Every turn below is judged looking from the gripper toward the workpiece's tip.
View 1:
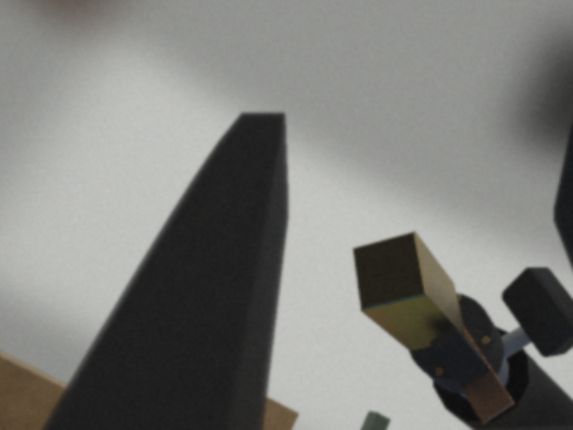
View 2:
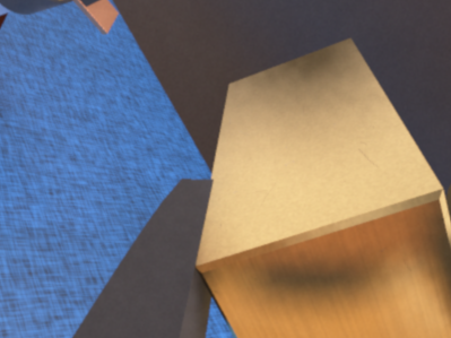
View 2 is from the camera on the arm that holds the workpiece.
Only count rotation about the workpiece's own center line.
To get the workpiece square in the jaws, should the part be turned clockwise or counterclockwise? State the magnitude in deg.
Clockwise, 21 degrees

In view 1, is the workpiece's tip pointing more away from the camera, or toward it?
Toward

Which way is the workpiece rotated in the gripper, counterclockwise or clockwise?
Counterclockwise

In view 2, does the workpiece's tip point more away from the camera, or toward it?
Away
